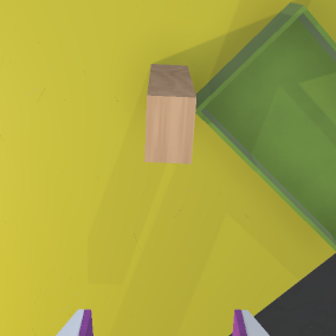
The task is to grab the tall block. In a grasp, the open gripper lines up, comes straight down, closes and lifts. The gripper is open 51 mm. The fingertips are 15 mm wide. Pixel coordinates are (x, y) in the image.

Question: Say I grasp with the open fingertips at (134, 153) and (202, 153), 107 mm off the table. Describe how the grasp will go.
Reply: It's held firmly, and lifts cleanly.
